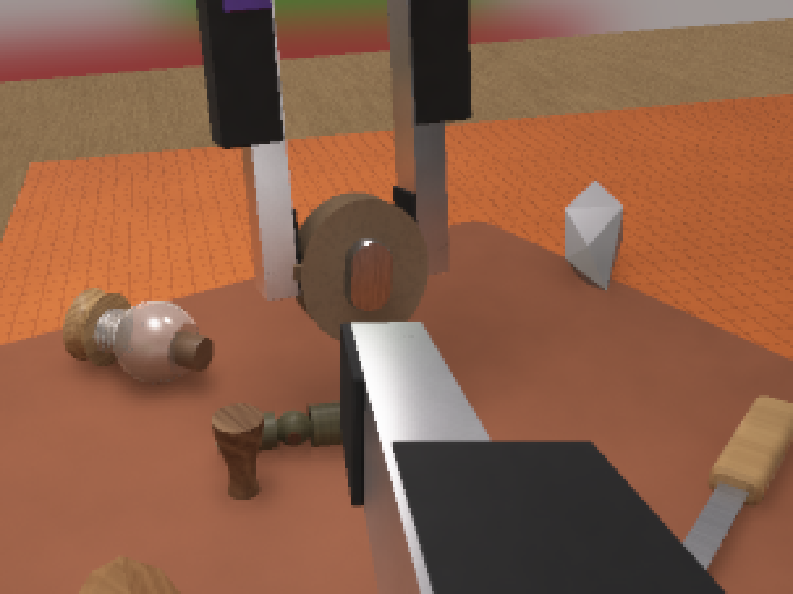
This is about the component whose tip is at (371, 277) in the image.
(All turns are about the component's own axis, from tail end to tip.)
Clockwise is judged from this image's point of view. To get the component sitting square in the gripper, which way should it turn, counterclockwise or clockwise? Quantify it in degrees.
counterclockwise, 7°
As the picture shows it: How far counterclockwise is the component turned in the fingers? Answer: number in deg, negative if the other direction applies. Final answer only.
-7
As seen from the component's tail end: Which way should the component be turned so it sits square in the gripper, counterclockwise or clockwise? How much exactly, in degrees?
clockwise, 7°
